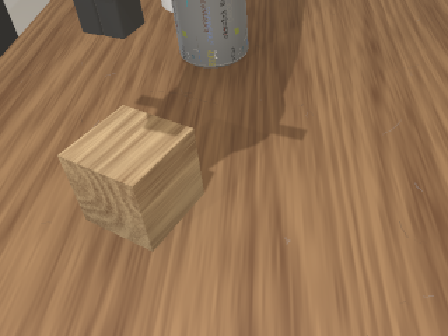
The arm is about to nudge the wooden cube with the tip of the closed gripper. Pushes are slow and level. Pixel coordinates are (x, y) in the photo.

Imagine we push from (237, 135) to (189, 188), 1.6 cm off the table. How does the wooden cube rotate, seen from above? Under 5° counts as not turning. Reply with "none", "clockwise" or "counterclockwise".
clockwise
